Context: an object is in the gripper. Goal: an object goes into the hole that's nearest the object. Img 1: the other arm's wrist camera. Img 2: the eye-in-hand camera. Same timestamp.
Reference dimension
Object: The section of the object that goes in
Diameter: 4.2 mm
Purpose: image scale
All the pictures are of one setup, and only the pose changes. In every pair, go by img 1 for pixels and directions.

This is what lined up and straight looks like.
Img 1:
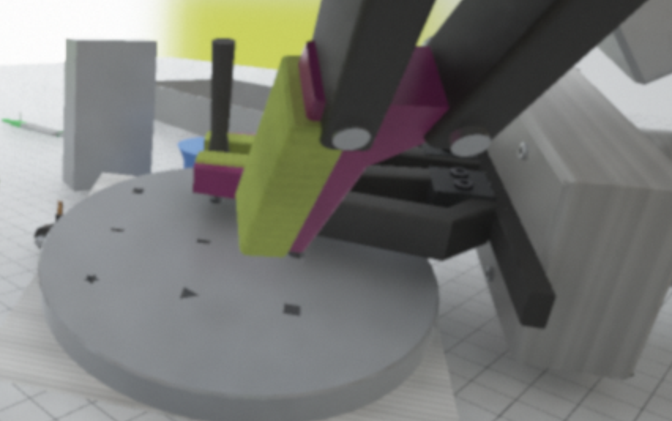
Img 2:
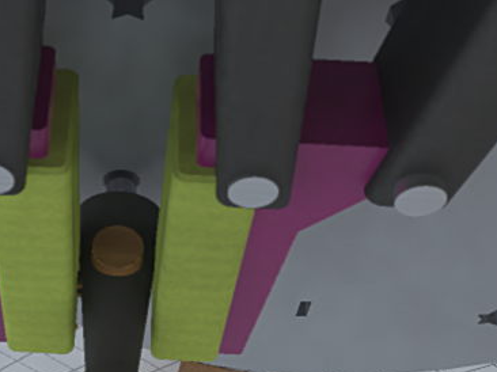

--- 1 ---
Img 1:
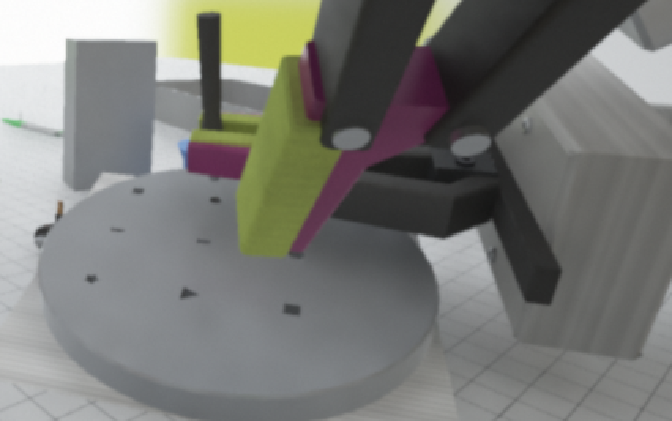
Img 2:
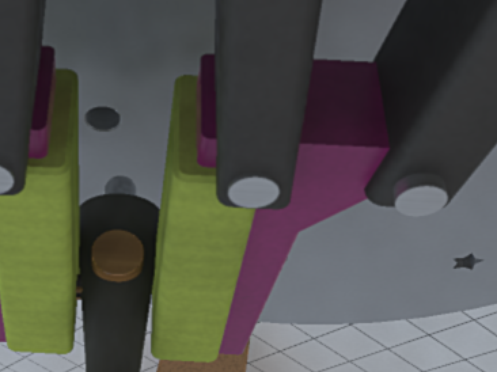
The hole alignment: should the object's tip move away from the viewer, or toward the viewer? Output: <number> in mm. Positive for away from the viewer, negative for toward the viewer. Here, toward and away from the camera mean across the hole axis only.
+2.8
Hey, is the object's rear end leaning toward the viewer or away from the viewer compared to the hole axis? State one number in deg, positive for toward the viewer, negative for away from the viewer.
0
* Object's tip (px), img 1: (214, 179)
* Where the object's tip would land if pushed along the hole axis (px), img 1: (213, 203)
